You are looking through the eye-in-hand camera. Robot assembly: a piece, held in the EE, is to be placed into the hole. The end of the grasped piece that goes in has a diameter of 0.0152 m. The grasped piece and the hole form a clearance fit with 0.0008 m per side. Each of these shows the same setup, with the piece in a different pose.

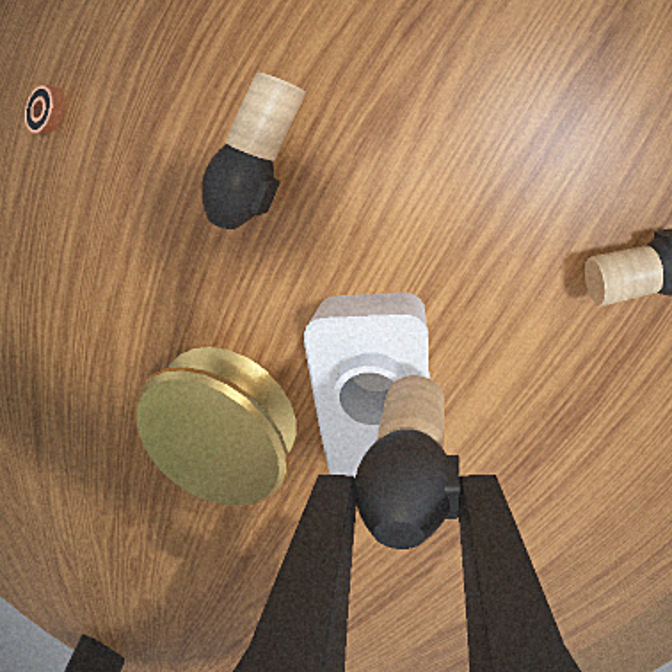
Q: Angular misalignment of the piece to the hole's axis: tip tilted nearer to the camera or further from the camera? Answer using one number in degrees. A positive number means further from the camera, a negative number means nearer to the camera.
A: -3
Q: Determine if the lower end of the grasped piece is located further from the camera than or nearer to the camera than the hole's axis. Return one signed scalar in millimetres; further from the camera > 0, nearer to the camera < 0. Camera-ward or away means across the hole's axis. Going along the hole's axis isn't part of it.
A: -1.8

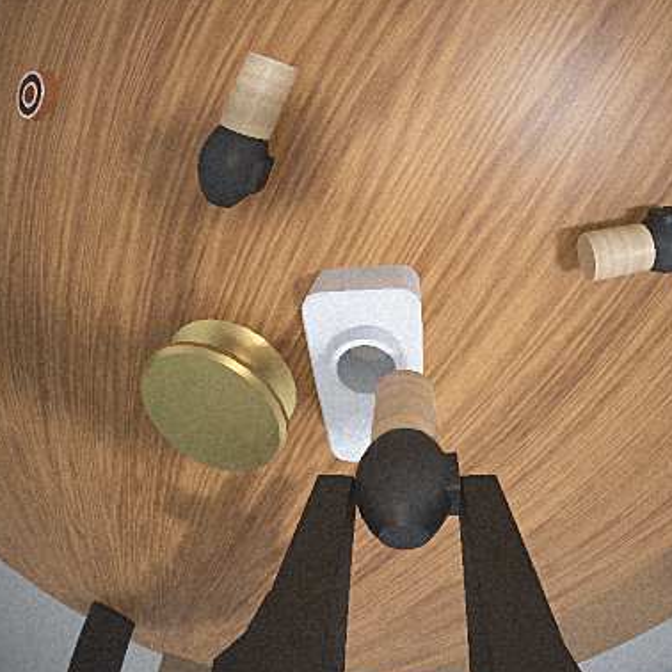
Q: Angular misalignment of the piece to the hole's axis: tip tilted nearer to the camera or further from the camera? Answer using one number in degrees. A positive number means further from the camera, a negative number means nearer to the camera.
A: 0

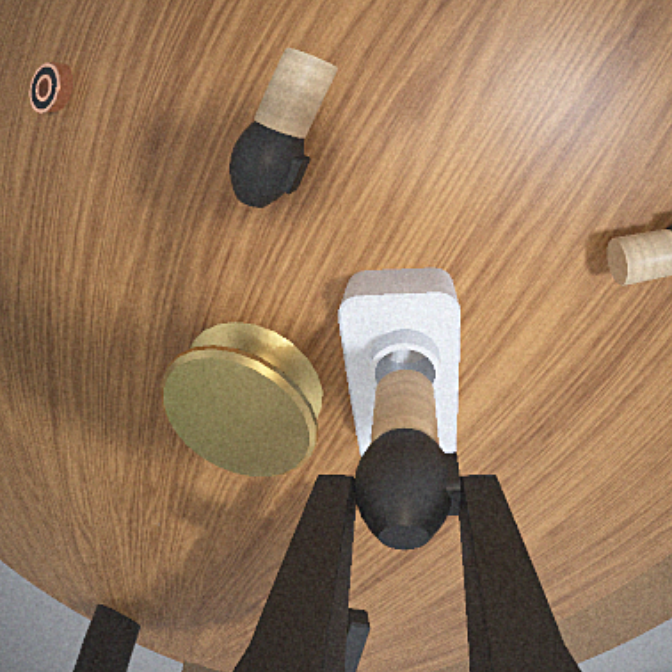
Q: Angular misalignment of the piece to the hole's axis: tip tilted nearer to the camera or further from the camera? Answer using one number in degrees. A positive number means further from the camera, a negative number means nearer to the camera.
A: 0
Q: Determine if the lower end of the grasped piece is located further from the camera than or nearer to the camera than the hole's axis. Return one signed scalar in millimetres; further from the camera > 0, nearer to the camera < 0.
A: 0.0

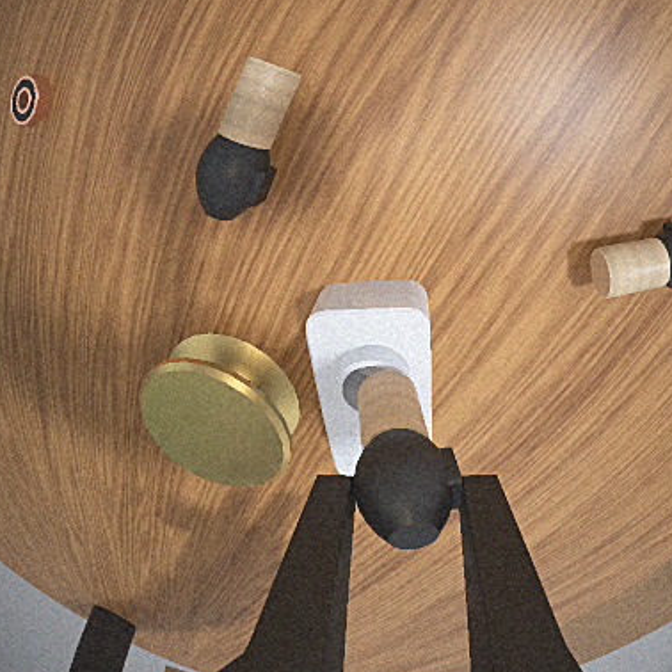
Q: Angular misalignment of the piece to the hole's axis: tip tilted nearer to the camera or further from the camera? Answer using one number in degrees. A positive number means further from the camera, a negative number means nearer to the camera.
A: +1
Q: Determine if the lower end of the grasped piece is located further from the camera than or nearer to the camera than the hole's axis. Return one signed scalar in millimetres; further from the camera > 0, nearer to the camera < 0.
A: -2.2

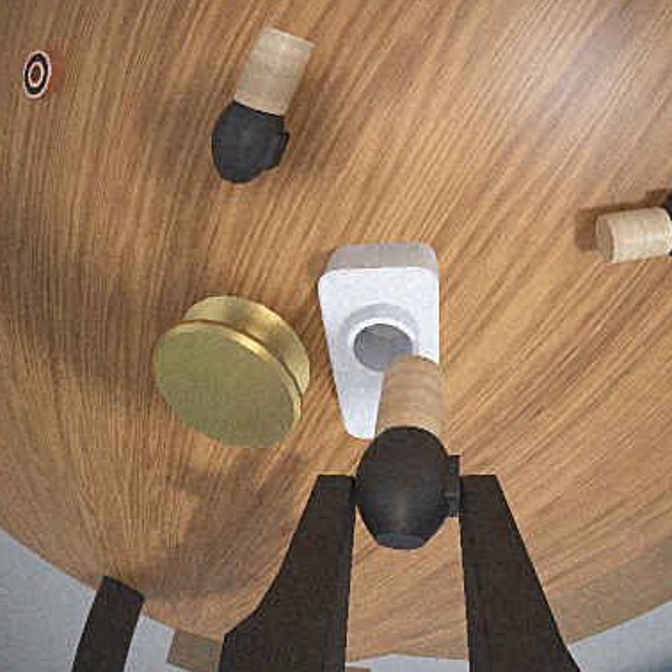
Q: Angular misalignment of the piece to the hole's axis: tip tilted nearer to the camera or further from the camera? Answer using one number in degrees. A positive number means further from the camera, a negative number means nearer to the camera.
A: -6
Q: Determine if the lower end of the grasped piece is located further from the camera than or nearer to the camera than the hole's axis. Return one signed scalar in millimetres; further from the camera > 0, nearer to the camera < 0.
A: -1.0

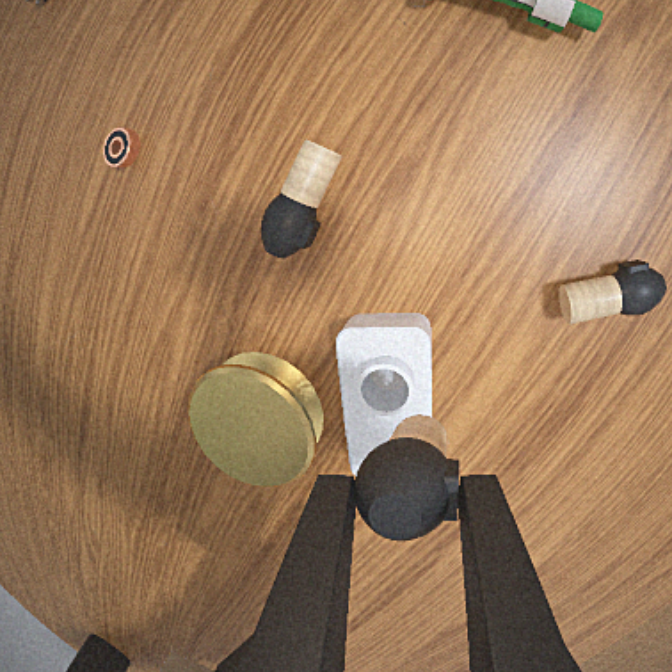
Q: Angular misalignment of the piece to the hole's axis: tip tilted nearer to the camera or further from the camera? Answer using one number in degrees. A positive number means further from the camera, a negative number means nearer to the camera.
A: +14
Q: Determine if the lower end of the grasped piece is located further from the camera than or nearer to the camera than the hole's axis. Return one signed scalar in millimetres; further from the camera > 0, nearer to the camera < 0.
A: -2.5

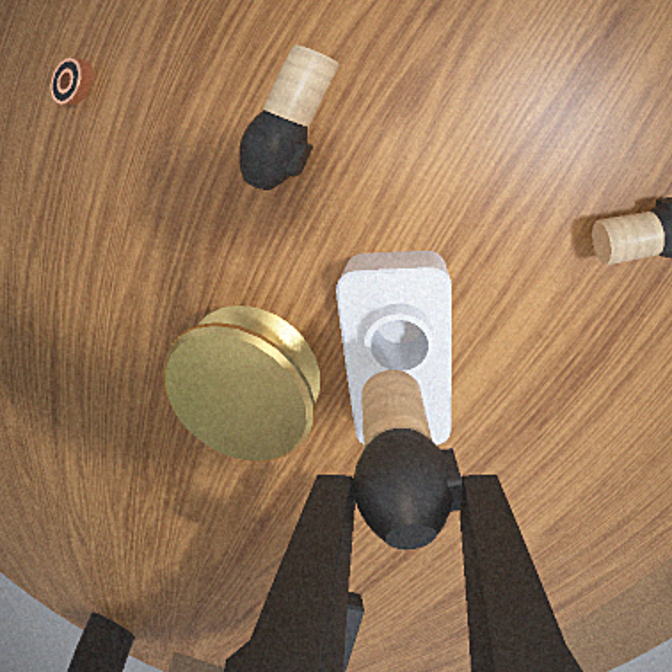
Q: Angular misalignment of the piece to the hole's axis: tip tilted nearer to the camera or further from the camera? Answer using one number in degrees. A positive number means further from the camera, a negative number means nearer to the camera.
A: -3
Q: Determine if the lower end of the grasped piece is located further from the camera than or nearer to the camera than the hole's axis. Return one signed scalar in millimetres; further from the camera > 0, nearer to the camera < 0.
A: +5.2

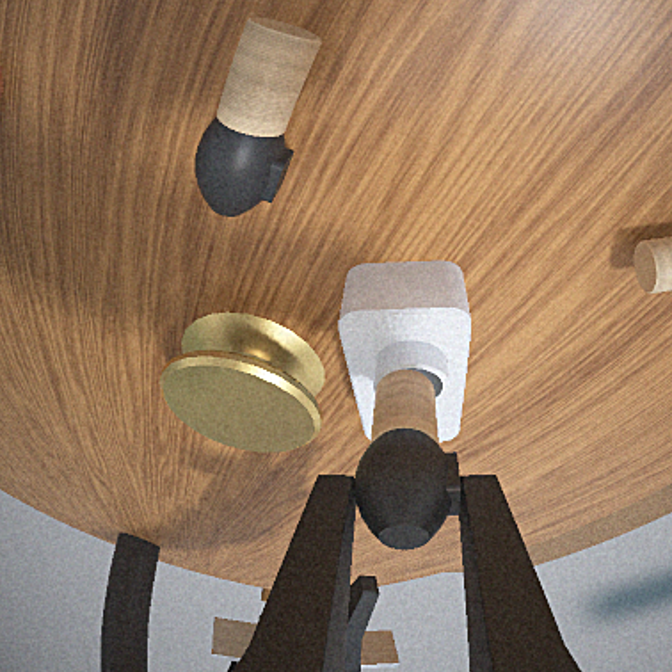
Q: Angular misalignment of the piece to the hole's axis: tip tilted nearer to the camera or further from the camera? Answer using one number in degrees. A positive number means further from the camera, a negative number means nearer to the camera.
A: +17
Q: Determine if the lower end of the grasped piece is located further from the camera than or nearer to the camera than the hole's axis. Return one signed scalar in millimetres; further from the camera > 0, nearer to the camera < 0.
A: -1.2
